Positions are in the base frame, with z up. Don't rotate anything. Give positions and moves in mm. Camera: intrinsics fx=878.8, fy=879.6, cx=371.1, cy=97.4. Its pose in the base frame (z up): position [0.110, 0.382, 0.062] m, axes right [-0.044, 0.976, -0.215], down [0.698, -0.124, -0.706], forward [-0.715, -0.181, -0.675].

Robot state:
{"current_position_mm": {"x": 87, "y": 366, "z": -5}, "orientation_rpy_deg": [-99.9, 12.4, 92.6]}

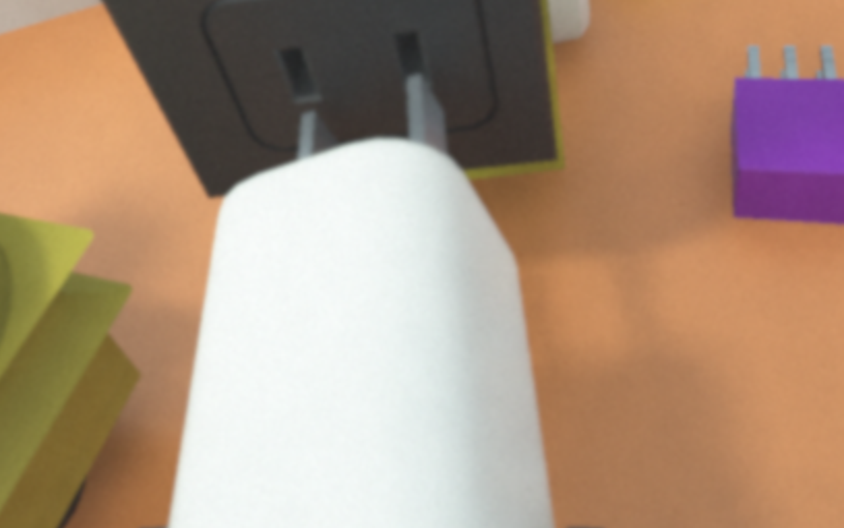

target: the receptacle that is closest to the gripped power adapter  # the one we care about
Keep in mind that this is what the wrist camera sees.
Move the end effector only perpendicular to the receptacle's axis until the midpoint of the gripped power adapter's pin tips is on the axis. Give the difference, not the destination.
{"x": 0, "y": -1, "z": 5}
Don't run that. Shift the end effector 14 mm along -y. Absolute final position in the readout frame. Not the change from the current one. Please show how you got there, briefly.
Now at {"x": 87, "y": 366, "z": -5}
Move by {"x": 0, "y": -14, "z": 0}
x: 87 + 0 = 87
y: 366 - 14 = 352
z: -5 + 0 = -5
So: {"x": 87, "y": 352, "z": -5}
